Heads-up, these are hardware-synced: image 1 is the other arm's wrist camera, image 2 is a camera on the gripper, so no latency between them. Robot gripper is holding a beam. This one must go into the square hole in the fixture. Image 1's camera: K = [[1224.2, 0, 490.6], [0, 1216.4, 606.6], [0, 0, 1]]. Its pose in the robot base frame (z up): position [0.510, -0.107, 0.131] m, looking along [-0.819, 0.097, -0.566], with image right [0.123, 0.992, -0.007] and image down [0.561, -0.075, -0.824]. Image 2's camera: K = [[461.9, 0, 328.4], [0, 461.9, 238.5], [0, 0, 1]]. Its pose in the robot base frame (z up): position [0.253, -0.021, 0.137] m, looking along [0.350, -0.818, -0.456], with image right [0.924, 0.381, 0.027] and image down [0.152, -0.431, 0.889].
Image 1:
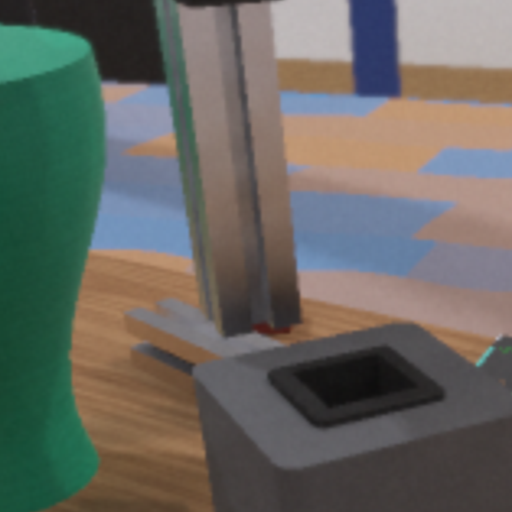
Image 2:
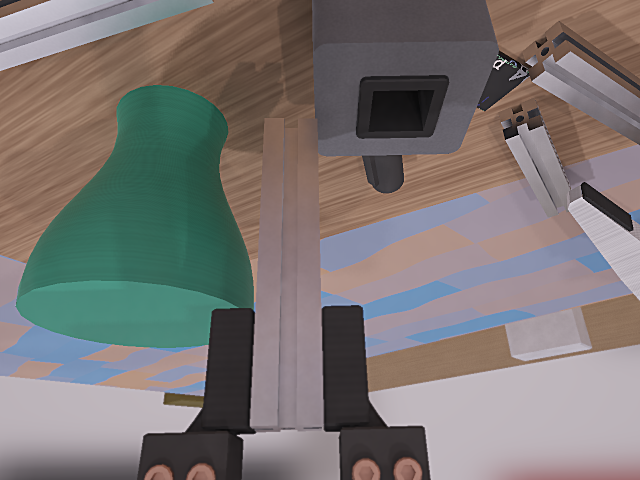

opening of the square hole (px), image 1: [354, 379]
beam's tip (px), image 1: [251, 317]
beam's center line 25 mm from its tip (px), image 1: [234, 182]
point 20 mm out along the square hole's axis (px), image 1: [346, 266]
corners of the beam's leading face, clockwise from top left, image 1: [200, 311], [276, 298], [302, 324], [223, 338]
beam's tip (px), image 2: [291, 135]
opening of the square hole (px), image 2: [399, 112]
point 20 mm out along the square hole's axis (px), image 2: [406, 169]
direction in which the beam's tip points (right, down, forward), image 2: [-0.03, -0.89, 0.46]
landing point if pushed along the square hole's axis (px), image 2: [291, 130]
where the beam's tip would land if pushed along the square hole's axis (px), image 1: [252, 328]

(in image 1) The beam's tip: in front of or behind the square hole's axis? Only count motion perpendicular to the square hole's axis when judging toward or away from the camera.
behind

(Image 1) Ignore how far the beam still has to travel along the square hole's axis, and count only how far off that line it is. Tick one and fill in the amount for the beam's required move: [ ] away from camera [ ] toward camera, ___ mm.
Toward camera, 27 mm

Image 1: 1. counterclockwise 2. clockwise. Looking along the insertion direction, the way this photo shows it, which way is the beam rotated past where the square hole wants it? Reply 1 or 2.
2

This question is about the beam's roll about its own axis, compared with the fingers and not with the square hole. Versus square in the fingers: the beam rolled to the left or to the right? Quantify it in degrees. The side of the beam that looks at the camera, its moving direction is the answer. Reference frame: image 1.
3 degrees left
